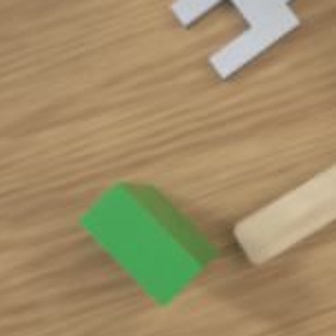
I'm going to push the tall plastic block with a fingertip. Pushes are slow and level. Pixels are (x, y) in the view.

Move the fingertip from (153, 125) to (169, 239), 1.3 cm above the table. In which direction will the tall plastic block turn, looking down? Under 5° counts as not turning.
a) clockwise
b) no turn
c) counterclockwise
c
